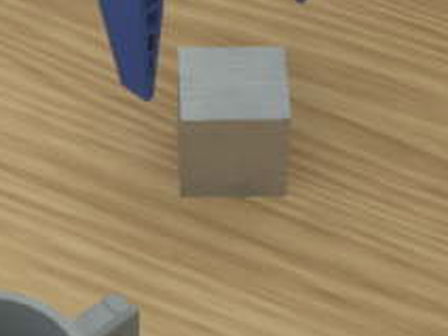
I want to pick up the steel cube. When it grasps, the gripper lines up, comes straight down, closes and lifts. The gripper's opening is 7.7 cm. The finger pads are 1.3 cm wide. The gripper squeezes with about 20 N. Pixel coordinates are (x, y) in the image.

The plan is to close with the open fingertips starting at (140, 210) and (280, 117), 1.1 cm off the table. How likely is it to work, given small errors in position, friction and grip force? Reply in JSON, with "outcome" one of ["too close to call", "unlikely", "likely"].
{"outcome": "unlikely"}
